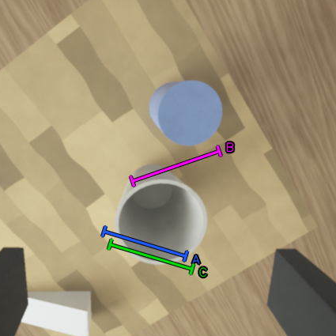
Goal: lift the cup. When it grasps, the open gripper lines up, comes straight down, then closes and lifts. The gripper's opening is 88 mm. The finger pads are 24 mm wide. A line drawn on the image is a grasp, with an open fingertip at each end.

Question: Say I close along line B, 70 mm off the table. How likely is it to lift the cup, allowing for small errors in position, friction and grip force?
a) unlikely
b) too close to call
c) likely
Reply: a
